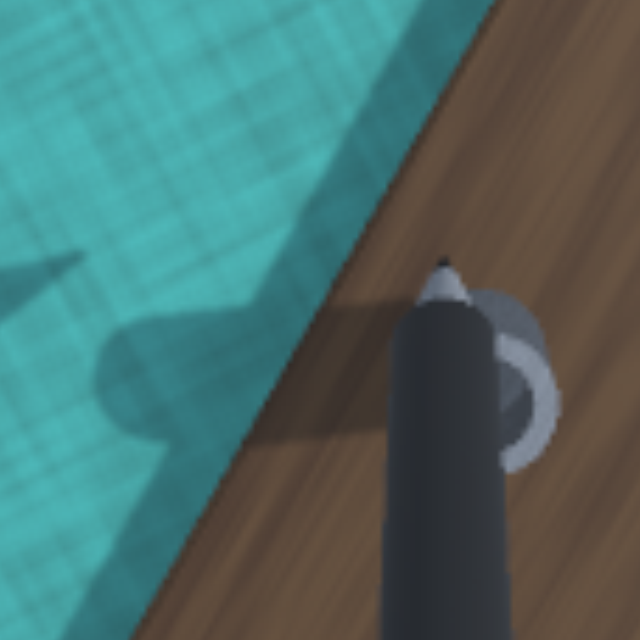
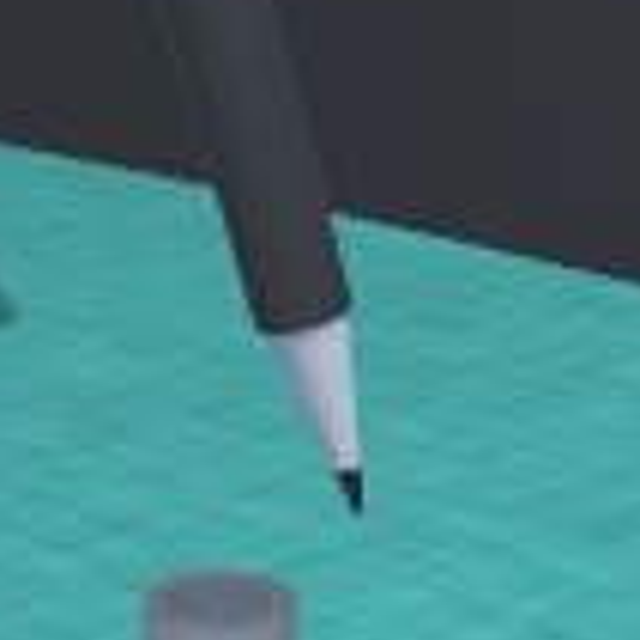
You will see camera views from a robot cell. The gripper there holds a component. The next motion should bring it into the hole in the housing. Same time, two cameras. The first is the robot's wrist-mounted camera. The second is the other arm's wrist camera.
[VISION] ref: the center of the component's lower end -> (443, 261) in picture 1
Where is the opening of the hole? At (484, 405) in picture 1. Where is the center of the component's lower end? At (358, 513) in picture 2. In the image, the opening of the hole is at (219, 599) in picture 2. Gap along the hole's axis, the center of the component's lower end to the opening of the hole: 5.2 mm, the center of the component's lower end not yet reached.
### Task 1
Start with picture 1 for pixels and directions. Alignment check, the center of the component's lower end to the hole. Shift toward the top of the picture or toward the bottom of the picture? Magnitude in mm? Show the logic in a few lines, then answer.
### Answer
Leading end at (443, 261), hole at (484, 405)
Gap along the axis ≈ 5.2 mm
Pushed straight in, it lands at (444, 255)
Its miss has a component of 149.4 px toward the top of the picture
Scale that way ≈ 10.46 px/mm
Offset = 149.4 / 10.46 = 14.3 mm
=> Down, 14.3 mm

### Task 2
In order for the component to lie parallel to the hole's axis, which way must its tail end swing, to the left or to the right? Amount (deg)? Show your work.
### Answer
Leading end at (443, 261)
50 mm back along its center line: (444, 508)
If it were straight, that would be at (441, 335)
The difference has a component of 2.8 px to the right
At about 13.68 px/mm, that's 2.8 / 13.68 = 0.2 mm
Its tail end leans asin(0.2 / 50) = 0° that way
=> 0°

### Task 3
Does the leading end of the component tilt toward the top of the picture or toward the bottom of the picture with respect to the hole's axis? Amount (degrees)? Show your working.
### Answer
Leading end at (443, 261)
50 mm back along its center line: (444, 508)
If it were straight, that would be at (441, 335)
The difference has a component of 176.9 px toward the bottom of the picture
At about 13.38 px/mm, that's 176.9 / 13.38 = 13.2 mm
Its tail end leans asin(13.2 / 50) = 15° that way, so its leading end points toward the top of the picture
=> Up, 15°

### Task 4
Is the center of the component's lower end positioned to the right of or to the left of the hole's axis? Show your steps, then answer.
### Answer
Leading end at (443, 261), hole at (484, 405)
Gap along the axis ≈ 5.2 mm
Pushed straight in, it lands at (444, 255)
Its miss has a component of 40.2 px to the left
Scale that way ≈ 10.65 px/mm
Offset = 40.2 / 10.65 = 3.8 mm
=> Left
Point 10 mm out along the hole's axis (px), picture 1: (485, 422)
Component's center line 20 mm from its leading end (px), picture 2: (302, 311)
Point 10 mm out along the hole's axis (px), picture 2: (218, 491)
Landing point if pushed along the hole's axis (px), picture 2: (358, 566)

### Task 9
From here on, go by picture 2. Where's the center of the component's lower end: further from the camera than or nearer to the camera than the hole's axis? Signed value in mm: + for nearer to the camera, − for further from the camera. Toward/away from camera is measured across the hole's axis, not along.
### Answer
-7.9

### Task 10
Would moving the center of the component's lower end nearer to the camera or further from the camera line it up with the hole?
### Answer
Nearer

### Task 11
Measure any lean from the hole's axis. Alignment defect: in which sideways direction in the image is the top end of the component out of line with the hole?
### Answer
Left

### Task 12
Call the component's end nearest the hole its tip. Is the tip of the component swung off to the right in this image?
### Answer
Yes.
